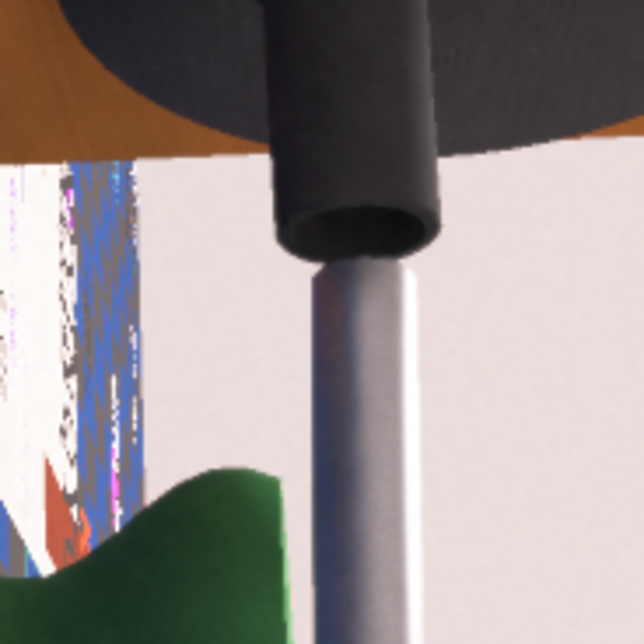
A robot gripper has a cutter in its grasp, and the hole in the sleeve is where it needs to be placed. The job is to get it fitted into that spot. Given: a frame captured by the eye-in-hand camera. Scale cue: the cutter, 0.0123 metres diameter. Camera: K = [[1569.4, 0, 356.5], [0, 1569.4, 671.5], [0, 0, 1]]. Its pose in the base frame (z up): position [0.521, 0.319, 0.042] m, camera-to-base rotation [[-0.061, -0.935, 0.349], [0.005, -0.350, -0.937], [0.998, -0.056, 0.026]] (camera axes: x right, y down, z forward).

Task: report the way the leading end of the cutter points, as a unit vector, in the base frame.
[0.99, 0.14, 0.05]
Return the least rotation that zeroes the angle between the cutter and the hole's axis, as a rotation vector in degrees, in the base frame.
[-1, 3, 5]
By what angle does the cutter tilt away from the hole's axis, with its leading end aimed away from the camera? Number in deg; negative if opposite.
5
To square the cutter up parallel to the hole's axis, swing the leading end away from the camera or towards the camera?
towards
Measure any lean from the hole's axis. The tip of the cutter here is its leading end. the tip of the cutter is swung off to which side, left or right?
right
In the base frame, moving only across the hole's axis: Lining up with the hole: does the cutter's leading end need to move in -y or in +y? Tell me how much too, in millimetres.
6 mm +y
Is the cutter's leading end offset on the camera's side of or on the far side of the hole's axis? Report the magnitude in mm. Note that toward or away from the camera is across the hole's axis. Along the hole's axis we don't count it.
6 mm to the far side
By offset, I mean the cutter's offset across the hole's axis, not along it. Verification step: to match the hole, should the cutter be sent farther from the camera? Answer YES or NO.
NO
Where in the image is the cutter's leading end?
(362, 273)
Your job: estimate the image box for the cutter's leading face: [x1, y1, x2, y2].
[321, 253, 404, 291]
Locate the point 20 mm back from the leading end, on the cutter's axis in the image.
(365, 432)
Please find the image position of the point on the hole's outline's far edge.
(360, 261)
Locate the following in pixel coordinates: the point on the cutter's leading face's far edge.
(363, 292)
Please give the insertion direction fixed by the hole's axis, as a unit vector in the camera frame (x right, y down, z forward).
[-0.06, -0.99, 0.14]
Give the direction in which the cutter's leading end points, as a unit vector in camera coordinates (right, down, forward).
[-0.01, -0.98, 0.22]
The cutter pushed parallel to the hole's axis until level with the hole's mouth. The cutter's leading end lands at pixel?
(361, 255)
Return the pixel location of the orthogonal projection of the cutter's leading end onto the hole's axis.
(359, 253)
